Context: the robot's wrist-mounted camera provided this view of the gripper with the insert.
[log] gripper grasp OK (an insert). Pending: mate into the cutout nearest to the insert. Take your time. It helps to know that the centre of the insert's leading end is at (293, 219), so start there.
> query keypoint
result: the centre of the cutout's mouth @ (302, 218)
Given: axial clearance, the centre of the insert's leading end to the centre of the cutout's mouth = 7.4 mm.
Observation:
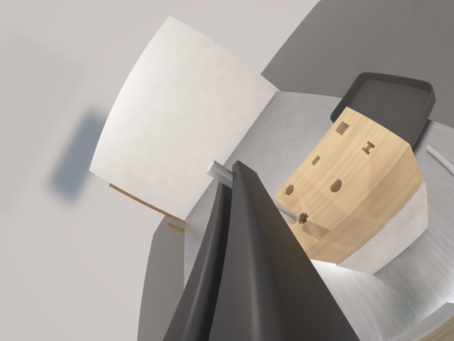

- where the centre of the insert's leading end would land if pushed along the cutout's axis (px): (300, 222)

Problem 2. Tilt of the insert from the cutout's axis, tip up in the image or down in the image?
down

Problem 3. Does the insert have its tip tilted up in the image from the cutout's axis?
no
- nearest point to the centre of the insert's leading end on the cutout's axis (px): (295, 215)

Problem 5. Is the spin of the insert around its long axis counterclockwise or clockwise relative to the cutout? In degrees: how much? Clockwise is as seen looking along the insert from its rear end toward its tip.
Unclear from this view: somewhere between 18 deg clockwise and 15 deg counterclockwise. A closer look or another angle would help.
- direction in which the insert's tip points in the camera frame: [0.80, 0.51, 0.31]
